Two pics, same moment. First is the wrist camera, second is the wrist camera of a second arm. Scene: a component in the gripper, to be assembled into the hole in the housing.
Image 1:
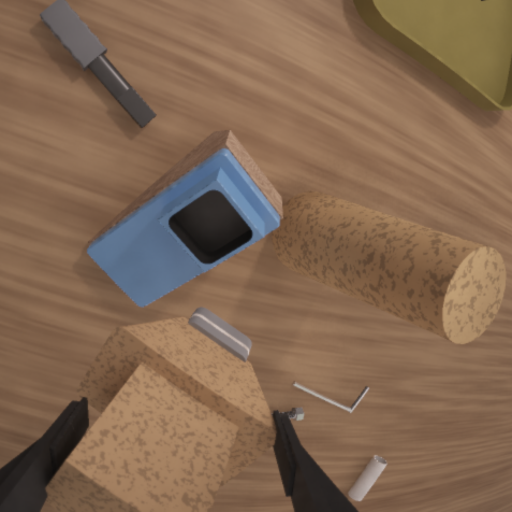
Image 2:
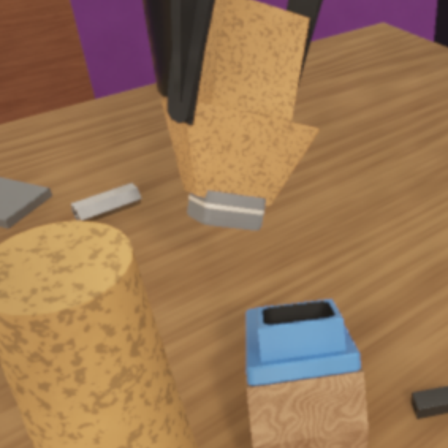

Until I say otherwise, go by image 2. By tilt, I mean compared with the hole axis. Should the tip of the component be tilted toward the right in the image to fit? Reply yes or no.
yes

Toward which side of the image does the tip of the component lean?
Left

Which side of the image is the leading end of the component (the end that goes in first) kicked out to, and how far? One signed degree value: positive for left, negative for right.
15°

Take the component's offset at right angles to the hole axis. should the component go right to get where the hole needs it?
yes

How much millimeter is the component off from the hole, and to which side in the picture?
26.7 mm to the left

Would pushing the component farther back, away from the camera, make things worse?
Yes

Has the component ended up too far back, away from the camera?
Yes

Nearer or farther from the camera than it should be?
farther
